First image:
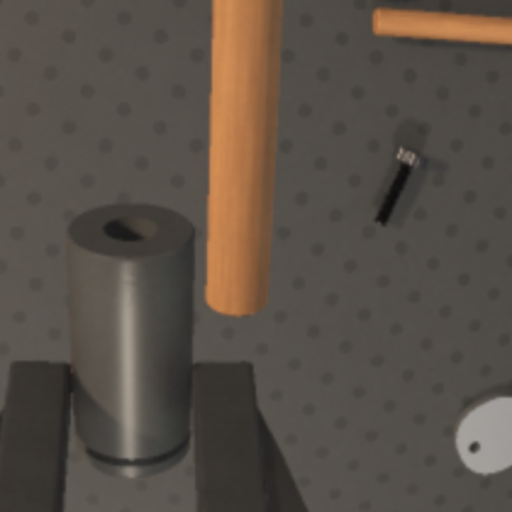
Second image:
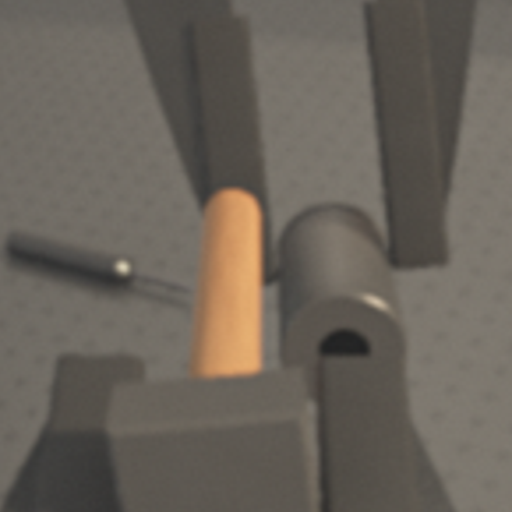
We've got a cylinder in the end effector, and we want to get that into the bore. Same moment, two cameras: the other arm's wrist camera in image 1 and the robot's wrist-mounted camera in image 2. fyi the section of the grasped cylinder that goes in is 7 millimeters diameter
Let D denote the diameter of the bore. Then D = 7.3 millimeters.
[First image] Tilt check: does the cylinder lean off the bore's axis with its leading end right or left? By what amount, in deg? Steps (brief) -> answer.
Leading end at (236, 302)
30 mm back along its center line: (246, 45)
If it were straight, that would be at (246, 45)
The difference has a component of 0.0 px left
At about 9.78 px/mm, that's 0.0 / 9.78 = 0.0 mm
Its tail end leans asin(0.0 / 30) = 0° that way
Answer: 0°

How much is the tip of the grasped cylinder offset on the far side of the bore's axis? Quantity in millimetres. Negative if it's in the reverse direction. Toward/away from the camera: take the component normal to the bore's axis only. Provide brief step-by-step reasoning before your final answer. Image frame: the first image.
The first image: leading end at (236, 302), bore at (130, 228)
The second image: leading end at (231, 214), bore at (344, 352)
Let g be the gap along the axis, d the offset away from the first image's camera, and s the offset to the right in the first image
s ≈ 13.2 mm
In the first image it looks -8.5 mm out along the axis: 0.9 g + 0.44 d - 0.02 s = -8.5
In the second image it looks -19.3 mm out along the axis: 0.44 g + 0.89 d - 0.05 s = -19.3
Solving: g = 1.4 mm, d = -21.7 mm
Answer: -21.7

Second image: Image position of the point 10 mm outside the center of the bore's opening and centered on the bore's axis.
(348, 386)

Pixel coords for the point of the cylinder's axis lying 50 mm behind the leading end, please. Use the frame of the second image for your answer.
(222, 397)

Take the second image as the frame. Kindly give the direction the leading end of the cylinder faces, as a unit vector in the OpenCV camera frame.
[-0.02, -0.22, 0.98]

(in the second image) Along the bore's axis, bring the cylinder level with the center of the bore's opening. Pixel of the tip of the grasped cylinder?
(232, 210)

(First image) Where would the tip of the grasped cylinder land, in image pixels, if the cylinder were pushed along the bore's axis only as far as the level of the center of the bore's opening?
(236, 313)
